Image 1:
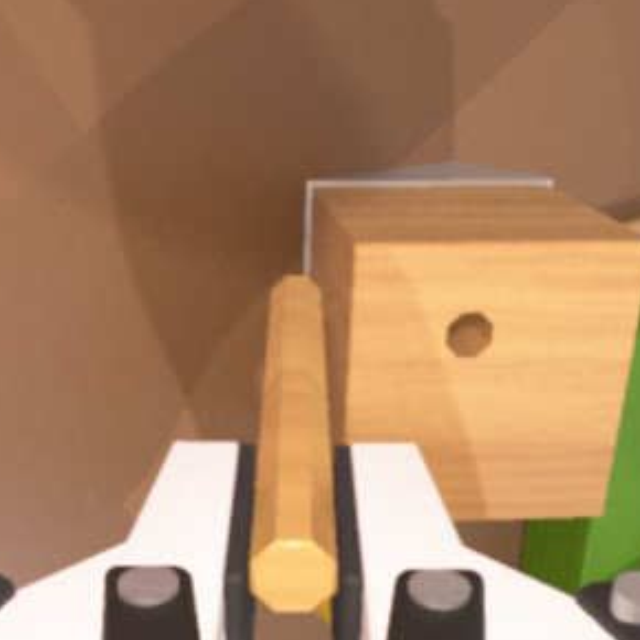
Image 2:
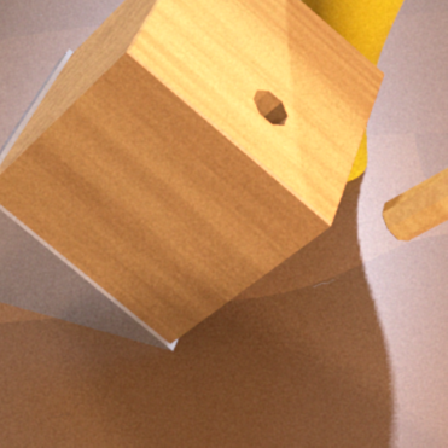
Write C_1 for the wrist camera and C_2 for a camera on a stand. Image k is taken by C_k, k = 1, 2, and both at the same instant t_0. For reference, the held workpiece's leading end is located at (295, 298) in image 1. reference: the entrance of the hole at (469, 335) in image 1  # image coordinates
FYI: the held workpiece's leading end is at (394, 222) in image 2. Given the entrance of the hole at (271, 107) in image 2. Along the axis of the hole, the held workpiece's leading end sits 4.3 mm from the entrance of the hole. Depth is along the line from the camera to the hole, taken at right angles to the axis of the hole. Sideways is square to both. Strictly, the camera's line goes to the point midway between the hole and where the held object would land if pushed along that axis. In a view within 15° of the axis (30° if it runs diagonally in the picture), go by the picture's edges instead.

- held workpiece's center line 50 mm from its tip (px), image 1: (294, 430)
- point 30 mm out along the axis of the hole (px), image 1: (526, 399)
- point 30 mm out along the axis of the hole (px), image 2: (373, 20)
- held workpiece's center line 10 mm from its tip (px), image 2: (435, 200)
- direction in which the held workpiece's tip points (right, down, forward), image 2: [-0.65, 0.45, 0.61]
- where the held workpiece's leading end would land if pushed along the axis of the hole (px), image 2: (379, 233)
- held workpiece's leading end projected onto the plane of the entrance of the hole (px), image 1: (292, 291)

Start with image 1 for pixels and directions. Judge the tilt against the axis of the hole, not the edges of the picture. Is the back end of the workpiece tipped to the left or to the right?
left

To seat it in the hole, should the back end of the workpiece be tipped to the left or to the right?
right

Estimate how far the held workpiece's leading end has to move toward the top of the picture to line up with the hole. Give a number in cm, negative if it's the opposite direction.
-0.9

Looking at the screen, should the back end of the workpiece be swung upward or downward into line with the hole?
upward

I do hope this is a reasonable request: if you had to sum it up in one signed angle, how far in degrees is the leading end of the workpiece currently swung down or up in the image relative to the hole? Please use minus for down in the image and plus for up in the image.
+2°
